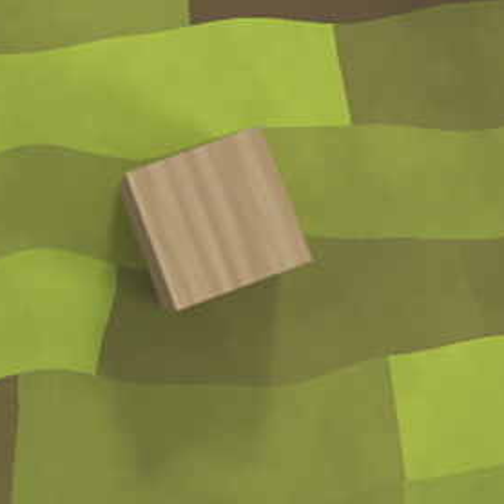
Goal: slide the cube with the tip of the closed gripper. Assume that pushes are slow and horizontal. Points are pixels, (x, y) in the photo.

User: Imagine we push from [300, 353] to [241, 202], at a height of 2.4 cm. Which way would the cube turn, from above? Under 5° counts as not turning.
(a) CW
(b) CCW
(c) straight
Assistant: b
